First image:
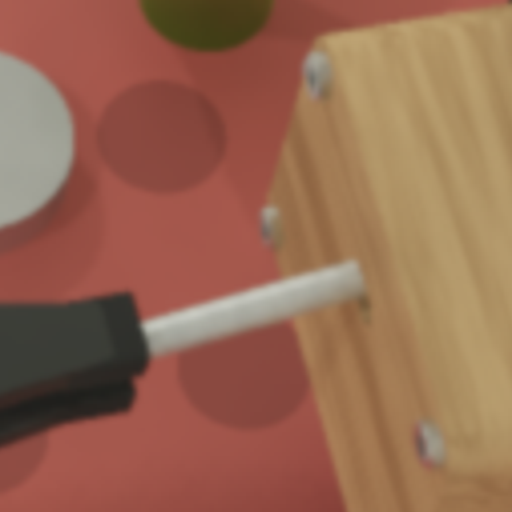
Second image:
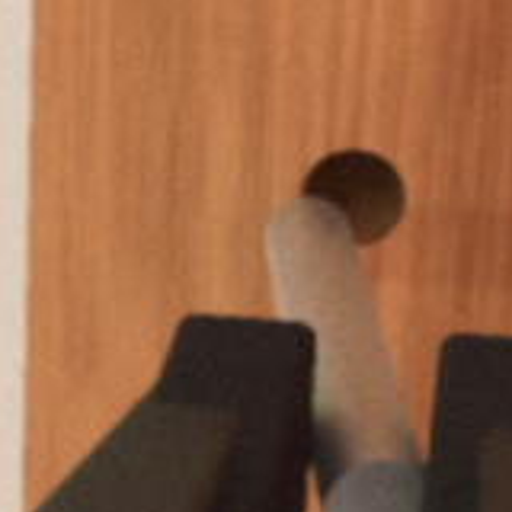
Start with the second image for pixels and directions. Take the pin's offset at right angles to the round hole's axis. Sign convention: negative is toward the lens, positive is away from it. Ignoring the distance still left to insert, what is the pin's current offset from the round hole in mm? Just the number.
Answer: 2.4

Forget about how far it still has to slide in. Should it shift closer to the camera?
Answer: Yes

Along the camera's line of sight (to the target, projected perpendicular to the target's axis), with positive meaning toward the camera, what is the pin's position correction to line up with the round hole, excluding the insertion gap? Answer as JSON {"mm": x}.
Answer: {"mm": 2.4}

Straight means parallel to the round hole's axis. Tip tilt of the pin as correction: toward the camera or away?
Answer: As correction, the tip should be tilted 5° toward the camera.

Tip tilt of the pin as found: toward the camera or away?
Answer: As found, the tip is tilted 5° away from the camera.

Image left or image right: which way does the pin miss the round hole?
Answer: Image left

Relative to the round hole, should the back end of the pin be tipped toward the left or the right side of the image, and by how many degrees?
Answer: Toward the left side, 6 degrees

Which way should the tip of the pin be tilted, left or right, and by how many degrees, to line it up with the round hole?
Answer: Right, 6 degrees

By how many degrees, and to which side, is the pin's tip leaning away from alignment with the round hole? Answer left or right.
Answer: 6 degrees, left
